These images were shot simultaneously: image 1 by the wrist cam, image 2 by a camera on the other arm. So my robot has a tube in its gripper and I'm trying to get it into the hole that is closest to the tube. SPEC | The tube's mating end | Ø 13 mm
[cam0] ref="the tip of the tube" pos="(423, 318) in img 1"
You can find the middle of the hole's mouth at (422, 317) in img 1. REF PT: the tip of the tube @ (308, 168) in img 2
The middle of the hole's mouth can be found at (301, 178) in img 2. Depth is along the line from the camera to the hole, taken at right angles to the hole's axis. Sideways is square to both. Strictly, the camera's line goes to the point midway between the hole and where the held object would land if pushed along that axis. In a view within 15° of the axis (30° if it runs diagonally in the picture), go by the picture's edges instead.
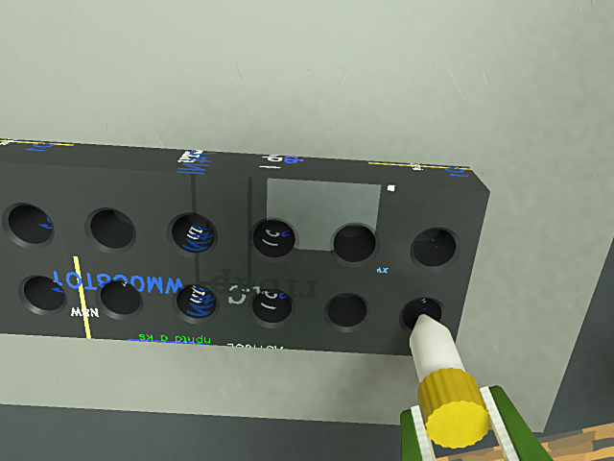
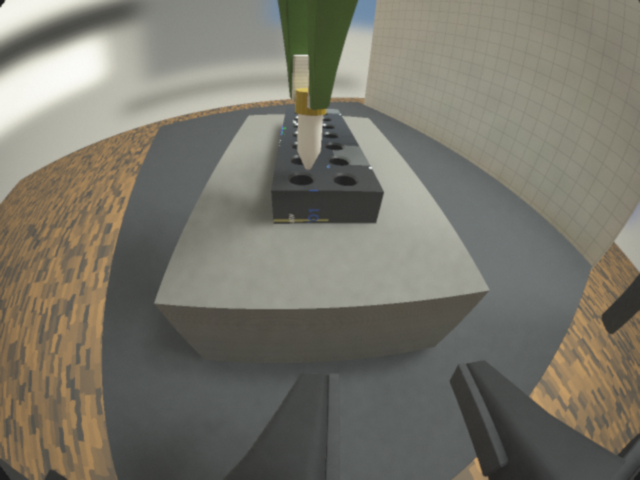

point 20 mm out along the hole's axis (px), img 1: (434, 354)
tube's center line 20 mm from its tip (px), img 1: (436, 357)
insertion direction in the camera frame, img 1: [0.01, -0.44, 0.90]
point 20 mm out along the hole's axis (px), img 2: (302, 147)
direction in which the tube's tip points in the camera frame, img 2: [-0.07, 0.73, 0.68]
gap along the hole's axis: 6.0 mm
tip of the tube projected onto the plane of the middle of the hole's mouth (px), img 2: (307, 177)
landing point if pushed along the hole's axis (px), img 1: (419, 308)

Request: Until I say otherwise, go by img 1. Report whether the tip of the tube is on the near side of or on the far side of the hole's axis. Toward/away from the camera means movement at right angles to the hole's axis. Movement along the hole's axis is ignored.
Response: near side

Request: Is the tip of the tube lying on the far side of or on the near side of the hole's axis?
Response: near side
